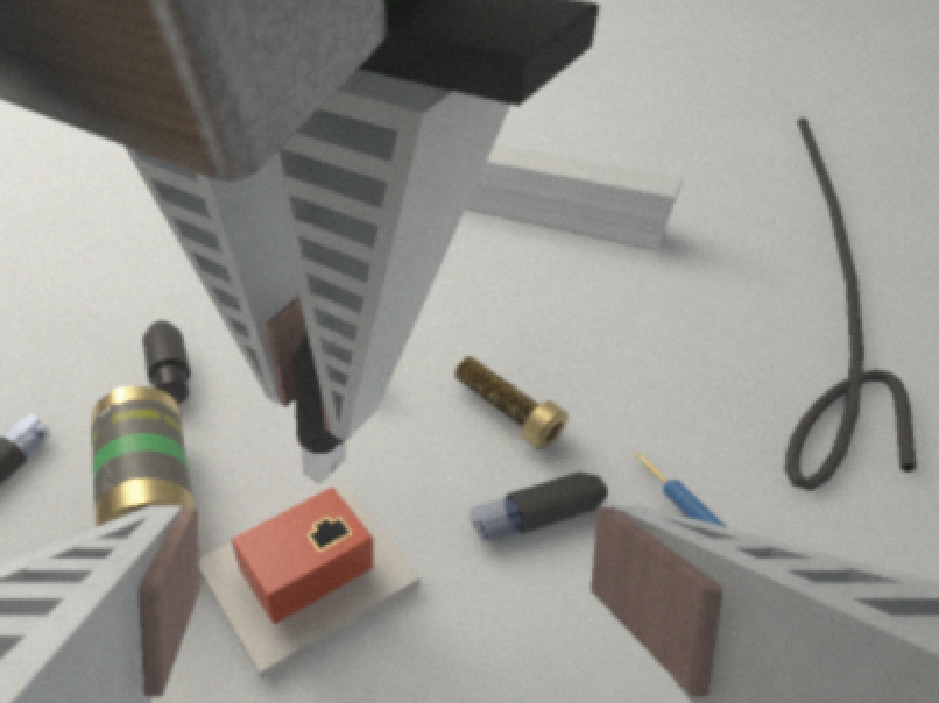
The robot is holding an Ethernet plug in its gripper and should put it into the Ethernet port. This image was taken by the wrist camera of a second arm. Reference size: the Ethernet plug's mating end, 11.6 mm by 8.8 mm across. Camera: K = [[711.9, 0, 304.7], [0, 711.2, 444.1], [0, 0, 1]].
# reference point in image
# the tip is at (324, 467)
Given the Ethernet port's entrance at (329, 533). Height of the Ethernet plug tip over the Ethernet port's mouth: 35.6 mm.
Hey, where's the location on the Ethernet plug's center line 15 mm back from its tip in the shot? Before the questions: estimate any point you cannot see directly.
(323, 433)

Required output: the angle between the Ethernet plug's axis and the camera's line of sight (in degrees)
38.1

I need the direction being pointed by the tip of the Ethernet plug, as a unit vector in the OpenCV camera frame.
[0.03, 0.64, 0.77]

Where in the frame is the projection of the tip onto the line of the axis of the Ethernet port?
(324, 467)

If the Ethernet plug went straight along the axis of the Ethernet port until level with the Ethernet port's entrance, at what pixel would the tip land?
(329, 533)

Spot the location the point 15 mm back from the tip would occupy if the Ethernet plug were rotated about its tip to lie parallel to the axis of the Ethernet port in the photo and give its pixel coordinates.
(321, 433)

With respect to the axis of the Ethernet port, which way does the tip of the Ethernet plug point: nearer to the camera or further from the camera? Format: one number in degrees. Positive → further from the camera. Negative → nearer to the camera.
+0.3

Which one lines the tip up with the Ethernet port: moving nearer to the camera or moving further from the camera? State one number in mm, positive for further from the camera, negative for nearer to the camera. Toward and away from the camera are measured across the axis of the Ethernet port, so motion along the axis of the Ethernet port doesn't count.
0

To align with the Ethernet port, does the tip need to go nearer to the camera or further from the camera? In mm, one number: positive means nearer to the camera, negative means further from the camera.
0

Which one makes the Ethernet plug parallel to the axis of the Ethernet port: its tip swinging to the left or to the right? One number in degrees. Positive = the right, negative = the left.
+2.0

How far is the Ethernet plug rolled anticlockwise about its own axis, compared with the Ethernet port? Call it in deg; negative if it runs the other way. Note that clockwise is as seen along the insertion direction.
+19.4

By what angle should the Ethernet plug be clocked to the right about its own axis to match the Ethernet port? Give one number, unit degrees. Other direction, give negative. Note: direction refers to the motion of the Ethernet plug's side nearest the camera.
-19.4
